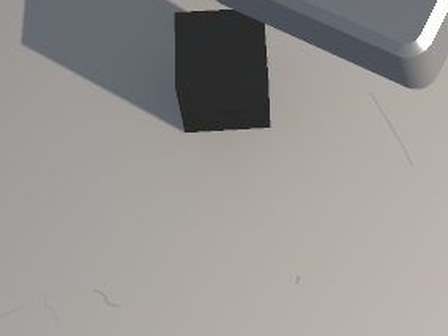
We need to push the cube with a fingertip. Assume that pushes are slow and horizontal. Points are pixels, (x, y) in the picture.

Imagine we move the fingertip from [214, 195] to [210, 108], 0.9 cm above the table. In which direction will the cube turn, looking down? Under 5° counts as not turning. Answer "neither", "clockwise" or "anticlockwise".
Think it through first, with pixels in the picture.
In the picture, it goes mostly up.
The center of mass is at [223, 71]. Projected to the push's height, it's at [224, 81].
The push's line passes left of the center of mass.
Pushing up, left of the center of mass, turns it clockwise.
Answer: clockwise
